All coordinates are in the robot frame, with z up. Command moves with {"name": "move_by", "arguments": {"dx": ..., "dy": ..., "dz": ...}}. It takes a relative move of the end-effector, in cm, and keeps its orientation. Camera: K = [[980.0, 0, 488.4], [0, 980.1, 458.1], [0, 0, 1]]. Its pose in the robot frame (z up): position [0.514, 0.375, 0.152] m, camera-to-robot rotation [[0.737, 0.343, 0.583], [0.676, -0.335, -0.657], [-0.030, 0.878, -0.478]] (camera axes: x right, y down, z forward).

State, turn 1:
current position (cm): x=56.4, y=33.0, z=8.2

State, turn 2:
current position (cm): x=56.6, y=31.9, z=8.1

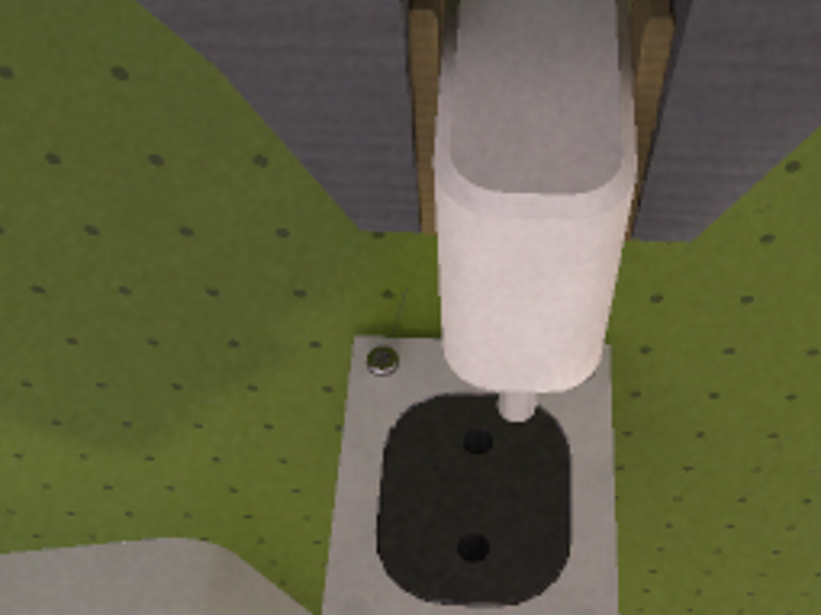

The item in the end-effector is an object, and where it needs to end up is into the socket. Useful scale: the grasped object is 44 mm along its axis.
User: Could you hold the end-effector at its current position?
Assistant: {"name": "move_by", "arguments": {"dx": 0.0, "dy": 0.0, "dz": 0.0}}
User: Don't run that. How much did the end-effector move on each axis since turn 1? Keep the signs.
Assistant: x=0.2, y=-1.1, z=-0.1
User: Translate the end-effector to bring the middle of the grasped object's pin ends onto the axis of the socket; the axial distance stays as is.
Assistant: {"name": "move_by", "arguments": {"dx": -0.4, "dy": -0.3, "dz": 0.0}}
